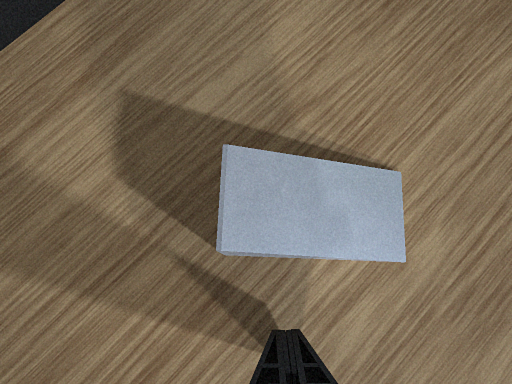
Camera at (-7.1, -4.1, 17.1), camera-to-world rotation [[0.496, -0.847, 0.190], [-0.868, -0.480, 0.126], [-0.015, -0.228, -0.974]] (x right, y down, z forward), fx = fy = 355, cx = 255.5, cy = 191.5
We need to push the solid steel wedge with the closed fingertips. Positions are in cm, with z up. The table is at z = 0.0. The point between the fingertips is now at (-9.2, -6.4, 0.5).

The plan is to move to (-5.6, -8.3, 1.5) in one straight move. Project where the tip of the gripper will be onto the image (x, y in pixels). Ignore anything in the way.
(367, 295)

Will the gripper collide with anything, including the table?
No.
